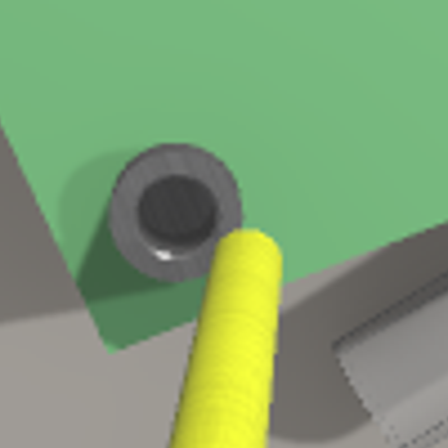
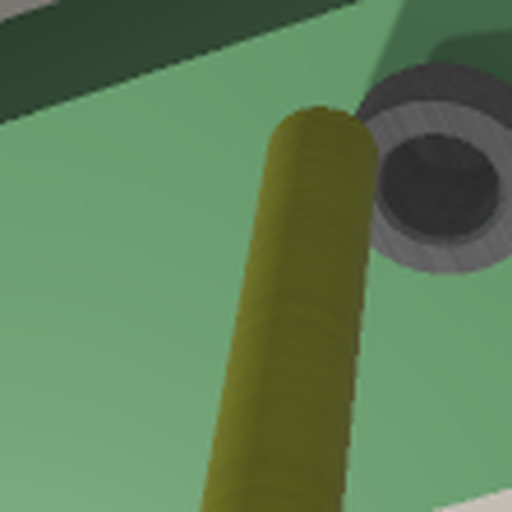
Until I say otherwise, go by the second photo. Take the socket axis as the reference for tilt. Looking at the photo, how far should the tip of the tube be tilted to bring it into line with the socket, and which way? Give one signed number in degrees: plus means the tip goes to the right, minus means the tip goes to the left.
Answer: 5°
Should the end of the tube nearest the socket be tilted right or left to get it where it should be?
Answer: right
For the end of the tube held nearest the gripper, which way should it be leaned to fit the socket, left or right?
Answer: left
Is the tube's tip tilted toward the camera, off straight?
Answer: No.
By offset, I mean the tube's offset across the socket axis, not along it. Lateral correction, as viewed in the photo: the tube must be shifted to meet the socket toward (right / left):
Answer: Right
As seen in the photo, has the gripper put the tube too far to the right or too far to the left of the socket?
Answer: It has put it too far to the left.
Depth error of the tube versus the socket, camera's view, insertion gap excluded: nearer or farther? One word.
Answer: nearer
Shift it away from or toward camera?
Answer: Away
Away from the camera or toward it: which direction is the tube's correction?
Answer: Away from the camera.
